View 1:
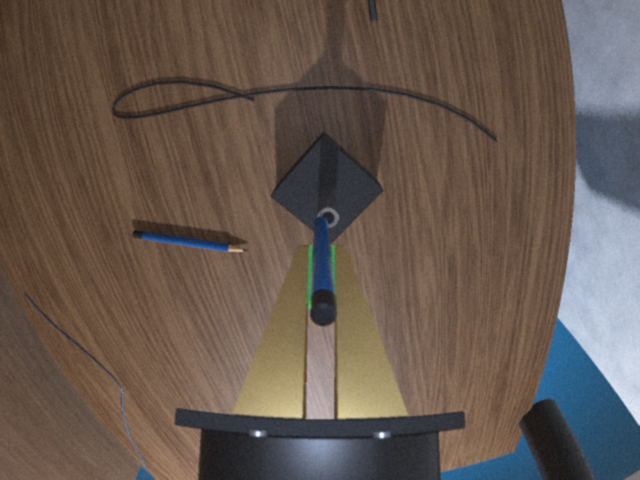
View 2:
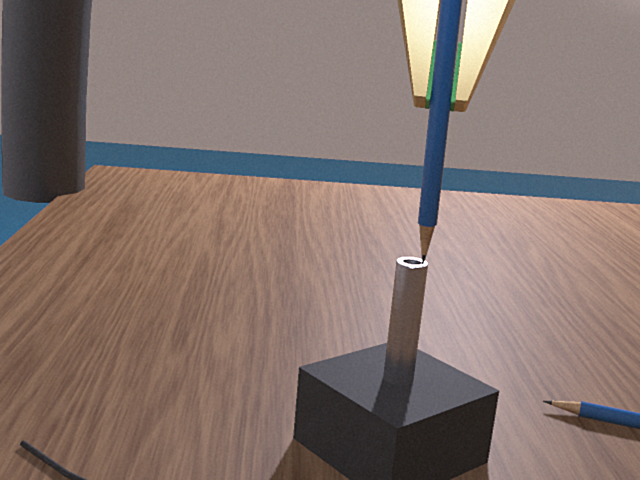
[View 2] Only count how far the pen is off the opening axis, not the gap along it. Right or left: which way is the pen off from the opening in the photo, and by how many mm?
Right, 4 mm

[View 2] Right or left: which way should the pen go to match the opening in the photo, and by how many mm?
Left, 4 mm

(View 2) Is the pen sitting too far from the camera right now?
No

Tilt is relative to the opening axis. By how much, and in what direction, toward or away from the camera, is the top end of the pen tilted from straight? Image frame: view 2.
6.1° toward the camera

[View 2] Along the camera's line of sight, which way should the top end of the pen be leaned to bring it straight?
Away from the camera
